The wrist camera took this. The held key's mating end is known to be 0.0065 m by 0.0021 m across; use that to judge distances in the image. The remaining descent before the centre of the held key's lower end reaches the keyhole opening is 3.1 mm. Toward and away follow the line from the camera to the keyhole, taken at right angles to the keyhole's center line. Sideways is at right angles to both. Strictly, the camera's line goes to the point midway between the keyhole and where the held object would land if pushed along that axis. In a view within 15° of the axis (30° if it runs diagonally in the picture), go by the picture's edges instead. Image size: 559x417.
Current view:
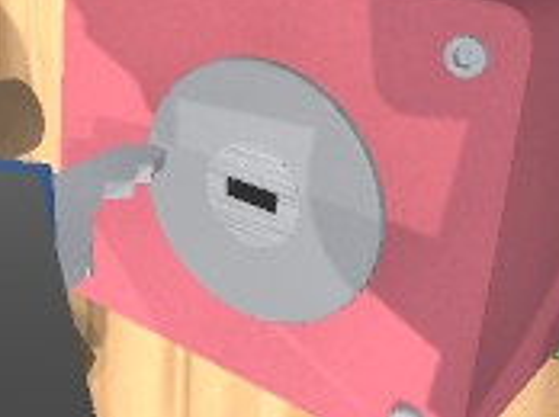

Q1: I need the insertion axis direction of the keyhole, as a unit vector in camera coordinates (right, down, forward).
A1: [0.67, -0.22, 0.71]
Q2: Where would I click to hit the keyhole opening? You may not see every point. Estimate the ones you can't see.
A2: x=251, y=194
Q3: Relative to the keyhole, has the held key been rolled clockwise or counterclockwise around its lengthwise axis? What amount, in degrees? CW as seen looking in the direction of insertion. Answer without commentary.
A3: clockwise, 5°
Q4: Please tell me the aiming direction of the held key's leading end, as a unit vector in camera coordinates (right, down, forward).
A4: [0.63, -0.21, 0.75]
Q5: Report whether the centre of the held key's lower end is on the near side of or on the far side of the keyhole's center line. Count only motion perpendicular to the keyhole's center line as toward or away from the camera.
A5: far side
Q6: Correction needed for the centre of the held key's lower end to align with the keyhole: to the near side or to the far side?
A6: near side
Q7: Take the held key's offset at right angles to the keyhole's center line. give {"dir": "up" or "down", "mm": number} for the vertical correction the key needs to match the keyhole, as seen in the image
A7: {"dir": "down", "mm": 8.7}
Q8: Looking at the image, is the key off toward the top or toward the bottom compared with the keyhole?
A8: It's off toward the top of the image.
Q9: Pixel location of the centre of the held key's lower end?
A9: x=159, y=155
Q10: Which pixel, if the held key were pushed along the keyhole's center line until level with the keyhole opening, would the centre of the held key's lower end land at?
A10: x=175, y=148
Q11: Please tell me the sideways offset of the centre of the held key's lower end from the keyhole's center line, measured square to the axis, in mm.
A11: 11.3 mm
